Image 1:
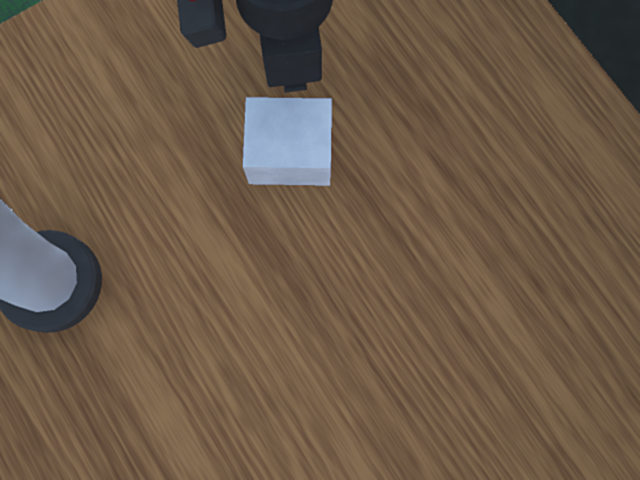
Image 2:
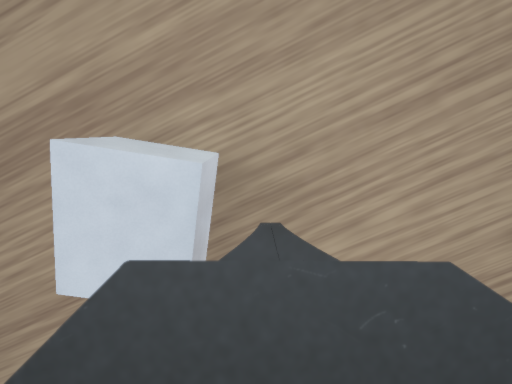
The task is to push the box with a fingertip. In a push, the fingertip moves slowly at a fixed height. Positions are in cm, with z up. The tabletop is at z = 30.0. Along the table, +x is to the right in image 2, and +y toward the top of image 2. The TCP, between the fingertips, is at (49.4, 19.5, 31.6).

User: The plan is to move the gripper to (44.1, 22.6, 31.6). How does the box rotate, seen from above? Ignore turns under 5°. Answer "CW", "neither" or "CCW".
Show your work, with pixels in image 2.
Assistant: The push goes from (270, 227) to (179, 178).
In image 2, it goes mostly left.
The center of mass is at (147, 214). Projected to the push's height, it's at (154, 209).
The push's line passes above the center of mass.
Pushing left, above the center of mass, turns it counterclockwise.
Answer: CCW
